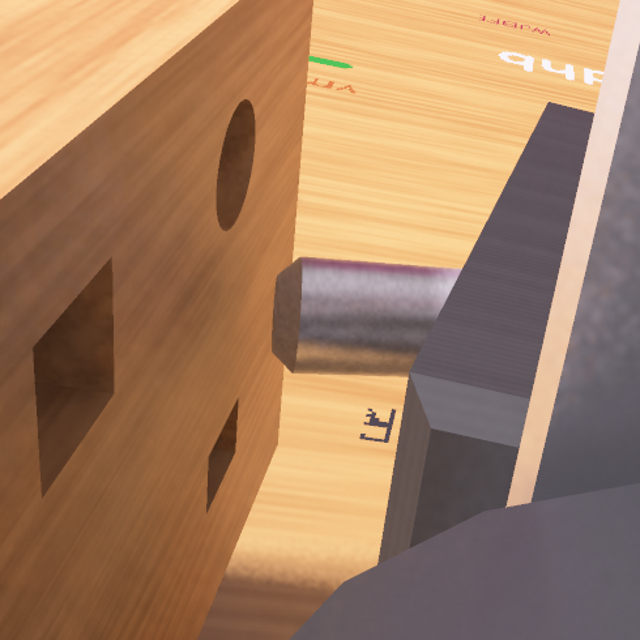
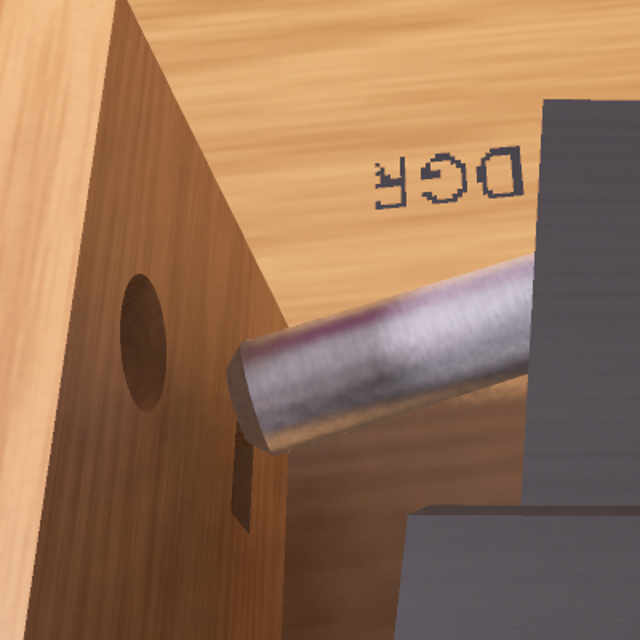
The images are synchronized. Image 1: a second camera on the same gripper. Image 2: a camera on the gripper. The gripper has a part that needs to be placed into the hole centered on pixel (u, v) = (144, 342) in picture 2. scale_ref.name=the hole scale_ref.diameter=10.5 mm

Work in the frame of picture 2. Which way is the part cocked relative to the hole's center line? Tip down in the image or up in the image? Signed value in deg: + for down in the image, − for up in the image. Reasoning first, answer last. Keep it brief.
Tip at [238, 405]
20 mm back along its center line: [465, 333]
If it were straight, that would be at [474, 382]
The difference has a component of 48.7 px up in the image
At about 11.55 px/mm, that's 48.7 / 11.55 = 4.2 mm
Its rear end leans asin(4.2 / 20) = 12° that way, so its tip points down in the image
Answer: 12

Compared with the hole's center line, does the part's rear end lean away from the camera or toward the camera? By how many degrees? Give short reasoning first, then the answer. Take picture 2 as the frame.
If it were straight, the part would be seen about 76° from end-on
It's seen about 83° from end-on
Its rear end leans 83 - 76 = 7° away from the camera, so its tip points toward the camera
Answer: away, 7°

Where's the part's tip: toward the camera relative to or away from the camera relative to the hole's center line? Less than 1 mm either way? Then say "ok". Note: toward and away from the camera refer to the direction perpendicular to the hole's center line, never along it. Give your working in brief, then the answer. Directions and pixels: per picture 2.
Picture 2: tip at [238, 405], hole at [144, 342]
Picture 1: tip at [274, 313], hole at [236, 165]
Let g be the gap along the axis, d the offset away from picture 2's camera, and s the offset downward in picture 2
s ≈ 5.7 mm
In picture 2 it looks 7.0 mm out along the axis: 0.95 g + 0.31 d - 0.01 s = 7.0
In picture 1 it looks 11.8 mm across the axis (down is positive): 0.62 d + 0.78 s = 11.8
Solving: g = 3.6 mm, d = 11.9 mm
Answer: away
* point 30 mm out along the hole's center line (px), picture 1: [609, 236]
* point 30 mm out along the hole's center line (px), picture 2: [540, 305]
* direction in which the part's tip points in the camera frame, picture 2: [-0.94, 0.28, -0.21]
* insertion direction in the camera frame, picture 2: [-0.99, 0.09, -0.06]
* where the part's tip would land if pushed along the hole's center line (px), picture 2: [194, 409]
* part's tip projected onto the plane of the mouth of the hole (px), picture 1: [230, 306]
